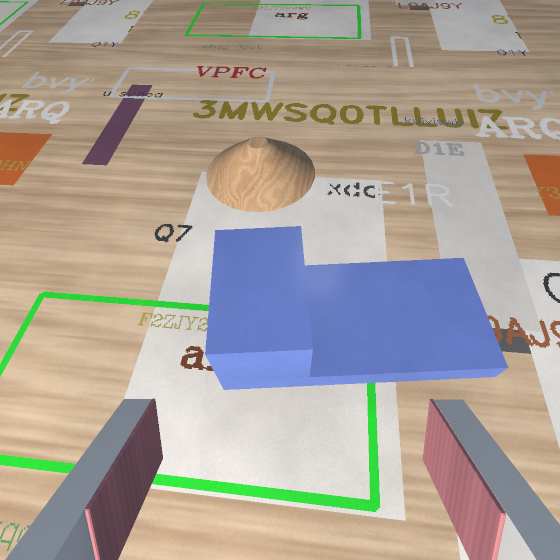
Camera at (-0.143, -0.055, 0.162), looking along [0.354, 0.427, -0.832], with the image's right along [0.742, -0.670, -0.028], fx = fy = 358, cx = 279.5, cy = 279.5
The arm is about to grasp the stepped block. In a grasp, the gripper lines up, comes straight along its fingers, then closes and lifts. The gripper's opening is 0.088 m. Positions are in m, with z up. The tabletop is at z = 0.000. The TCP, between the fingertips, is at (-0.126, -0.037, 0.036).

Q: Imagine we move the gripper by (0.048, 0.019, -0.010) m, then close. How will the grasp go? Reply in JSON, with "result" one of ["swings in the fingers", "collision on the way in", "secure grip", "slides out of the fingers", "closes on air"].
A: {"result": "collision on the way in"}
